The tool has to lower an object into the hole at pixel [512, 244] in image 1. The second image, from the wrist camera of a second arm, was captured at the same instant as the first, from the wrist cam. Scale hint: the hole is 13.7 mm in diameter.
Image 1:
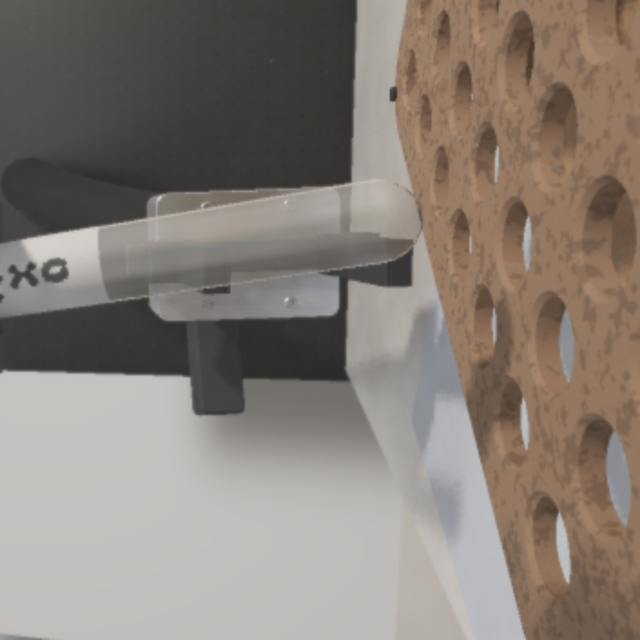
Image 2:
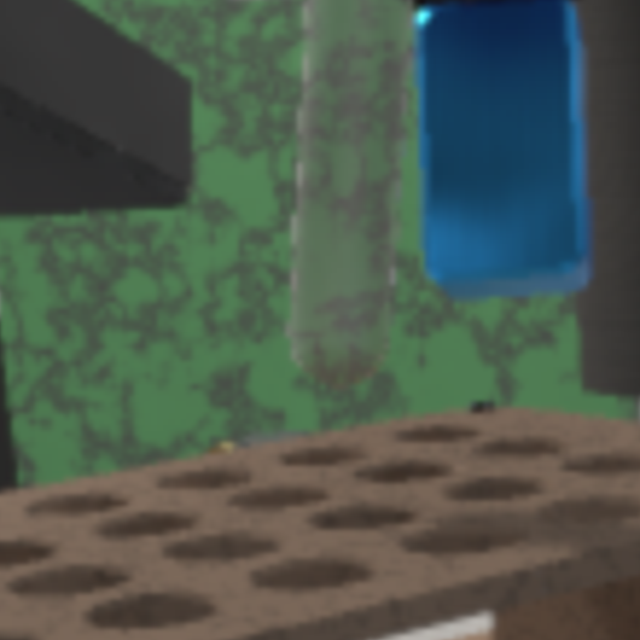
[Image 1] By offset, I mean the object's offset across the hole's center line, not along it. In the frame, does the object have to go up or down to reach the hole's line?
It has to go down in the frame.
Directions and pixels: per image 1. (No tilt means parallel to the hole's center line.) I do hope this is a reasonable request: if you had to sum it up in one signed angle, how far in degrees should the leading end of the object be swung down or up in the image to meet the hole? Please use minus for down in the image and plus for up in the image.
-8°
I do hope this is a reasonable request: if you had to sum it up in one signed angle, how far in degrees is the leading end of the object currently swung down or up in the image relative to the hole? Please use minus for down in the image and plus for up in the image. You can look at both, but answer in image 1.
+8°
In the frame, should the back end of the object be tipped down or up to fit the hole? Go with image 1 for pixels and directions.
up
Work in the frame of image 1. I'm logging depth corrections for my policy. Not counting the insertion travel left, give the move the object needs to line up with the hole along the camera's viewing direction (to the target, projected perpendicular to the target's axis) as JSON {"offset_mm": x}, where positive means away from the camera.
{"offset_mm": 9}
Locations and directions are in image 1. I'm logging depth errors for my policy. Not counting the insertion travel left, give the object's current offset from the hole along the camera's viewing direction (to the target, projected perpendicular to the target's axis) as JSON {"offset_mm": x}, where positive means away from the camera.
{"offset_mm": -9}
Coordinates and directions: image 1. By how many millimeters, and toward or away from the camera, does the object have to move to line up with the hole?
9 mm away from the camera.
